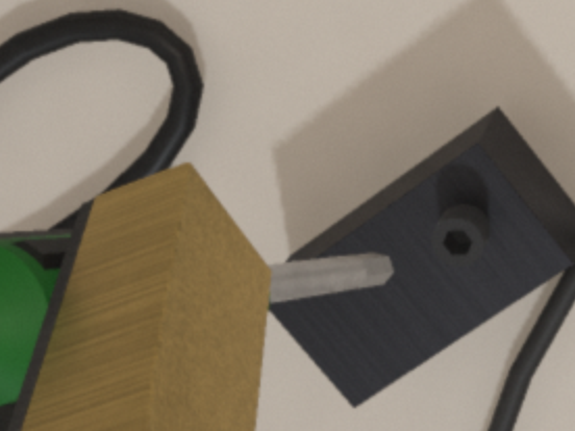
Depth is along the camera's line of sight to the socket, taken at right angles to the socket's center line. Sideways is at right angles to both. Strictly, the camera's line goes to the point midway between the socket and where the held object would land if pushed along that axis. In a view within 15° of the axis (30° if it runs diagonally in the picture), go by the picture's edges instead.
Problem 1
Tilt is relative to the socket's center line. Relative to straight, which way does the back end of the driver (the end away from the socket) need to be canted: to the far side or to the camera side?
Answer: Far side
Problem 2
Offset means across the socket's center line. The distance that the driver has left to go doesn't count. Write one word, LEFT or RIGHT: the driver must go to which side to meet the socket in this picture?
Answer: RIGHT
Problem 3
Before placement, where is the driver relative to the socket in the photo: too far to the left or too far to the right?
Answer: It's too far to the left.
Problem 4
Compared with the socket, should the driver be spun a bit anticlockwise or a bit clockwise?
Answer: anticlockwise
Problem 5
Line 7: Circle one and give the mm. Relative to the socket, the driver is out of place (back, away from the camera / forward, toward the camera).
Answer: Forward, toward the camera, 11.4 mm
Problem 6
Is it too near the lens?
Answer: Yes
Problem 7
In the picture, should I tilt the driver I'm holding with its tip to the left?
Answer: Yes
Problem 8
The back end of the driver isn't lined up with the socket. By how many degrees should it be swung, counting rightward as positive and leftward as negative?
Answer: +16°
